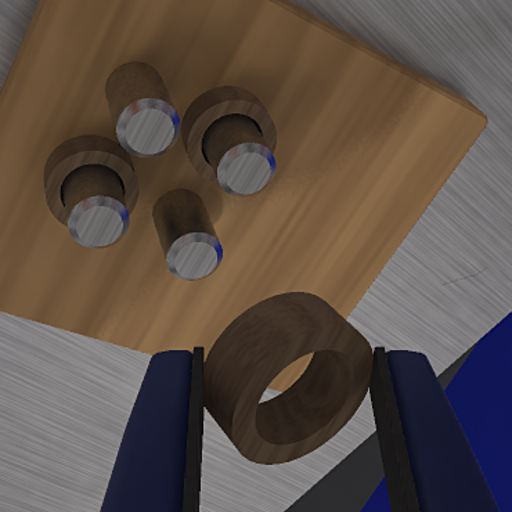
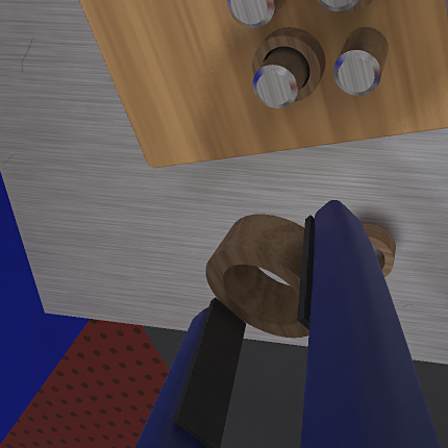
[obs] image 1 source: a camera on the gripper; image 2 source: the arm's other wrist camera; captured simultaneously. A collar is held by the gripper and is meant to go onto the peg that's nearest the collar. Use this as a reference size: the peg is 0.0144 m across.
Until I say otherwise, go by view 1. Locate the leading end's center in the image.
(269, 359)

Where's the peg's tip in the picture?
(149, 132)

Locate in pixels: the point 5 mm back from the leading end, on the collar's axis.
(288, 380)

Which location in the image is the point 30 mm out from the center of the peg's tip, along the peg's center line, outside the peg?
(173, 198)

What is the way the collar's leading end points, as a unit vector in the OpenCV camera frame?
[-0.50, -0.51, 0.70]

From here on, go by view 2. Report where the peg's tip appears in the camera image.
(356, 75)

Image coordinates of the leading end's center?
(284, 258)

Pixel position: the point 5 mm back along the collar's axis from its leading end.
(273, 278)

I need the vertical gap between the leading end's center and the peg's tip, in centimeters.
8.22 cm

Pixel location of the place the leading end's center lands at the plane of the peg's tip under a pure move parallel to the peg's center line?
(348, 89)

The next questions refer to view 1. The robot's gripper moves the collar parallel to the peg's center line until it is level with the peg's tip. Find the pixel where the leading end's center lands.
(171, 121)

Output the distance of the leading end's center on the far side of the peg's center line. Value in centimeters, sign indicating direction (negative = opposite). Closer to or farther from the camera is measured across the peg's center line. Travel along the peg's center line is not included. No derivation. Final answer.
-0.05

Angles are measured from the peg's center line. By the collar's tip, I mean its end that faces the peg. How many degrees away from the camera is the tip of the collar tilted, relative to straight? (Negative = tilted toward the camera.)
-4.9°

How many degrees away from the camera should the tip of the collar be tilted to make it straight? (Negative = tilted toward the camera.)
4.9°

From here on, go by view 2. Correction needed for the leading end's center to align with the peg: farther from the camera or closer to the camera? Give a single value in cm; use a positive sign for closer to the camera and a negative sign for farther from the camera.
+0.52
